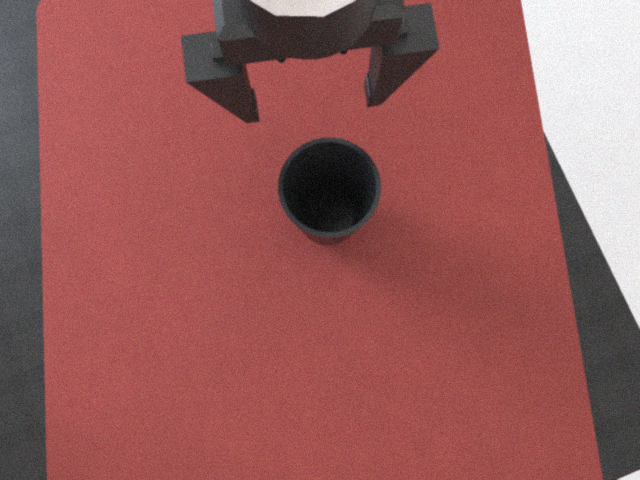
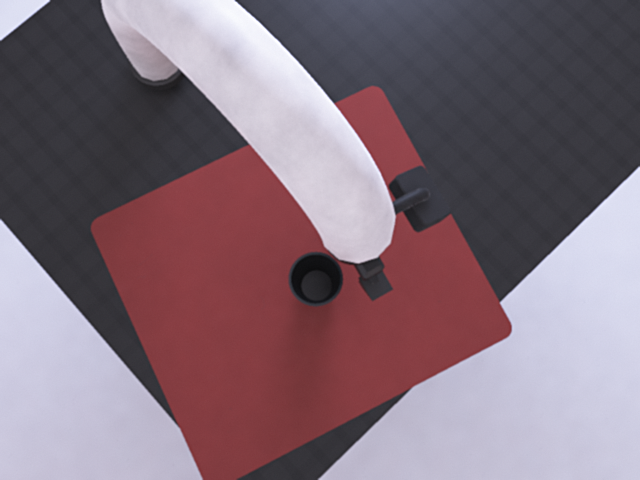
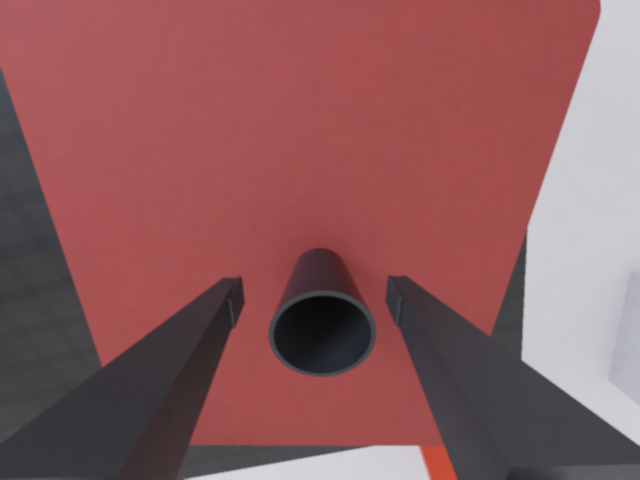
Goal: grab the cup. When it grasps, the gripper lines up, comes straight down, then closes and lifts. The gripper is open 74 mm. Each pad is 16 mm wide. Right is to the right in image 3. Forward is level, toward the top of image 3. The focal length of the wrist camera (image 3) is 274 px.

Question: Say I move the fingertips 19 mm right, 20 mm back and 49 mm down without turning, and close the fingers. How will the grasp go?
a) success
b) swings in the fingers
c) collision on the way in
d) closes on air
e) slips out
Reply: c

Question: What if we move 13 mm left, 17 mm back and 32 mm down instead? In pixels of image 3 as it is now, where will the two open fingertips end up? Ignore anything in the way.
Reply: (238, 285) and (352, 284)

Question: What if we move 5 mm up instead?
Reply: (241, 295) and (388, 293)

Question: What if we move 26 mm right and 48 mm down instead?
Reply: (299, 250) and (407, 249)

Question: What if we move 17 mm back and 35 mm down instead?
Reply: (259, 283) and (371, 282)

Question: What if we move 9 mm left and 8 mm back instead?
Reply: (228, 302) and (368, 301)

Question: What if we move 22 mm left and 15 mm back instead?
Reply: (204, 313) and (342, 312)

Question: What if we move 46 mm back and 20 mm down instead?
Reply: (258, 333) and (372, 332)
